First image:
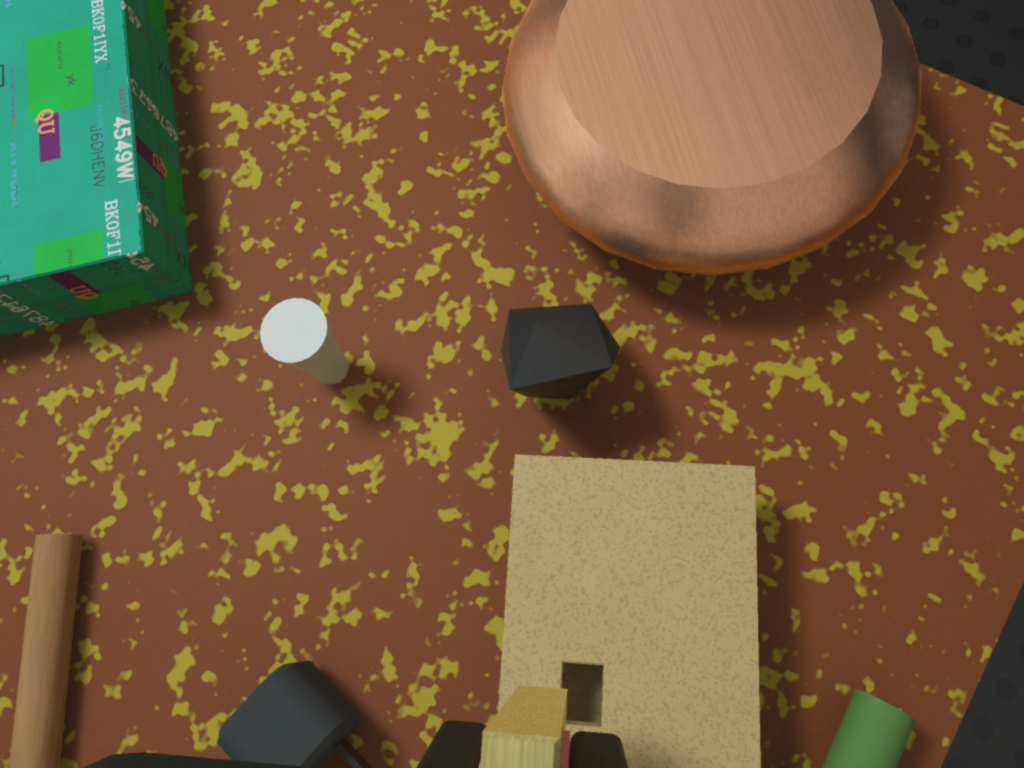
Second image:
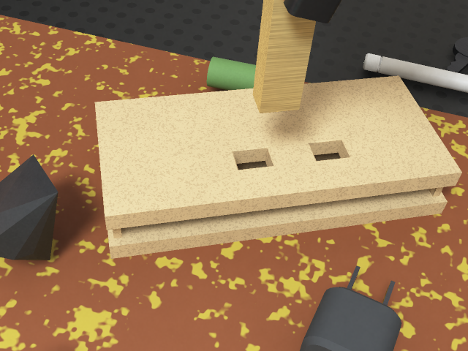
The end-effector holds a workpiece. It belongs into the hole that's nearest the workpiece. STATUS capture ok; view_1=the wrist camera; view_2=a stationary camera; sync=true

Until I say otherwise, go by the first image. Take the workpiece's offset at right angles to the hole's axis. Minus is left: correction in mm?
8 mm
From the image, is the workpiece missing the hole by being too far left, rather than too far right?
Yes
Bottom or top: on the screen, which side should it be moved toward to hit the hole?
top
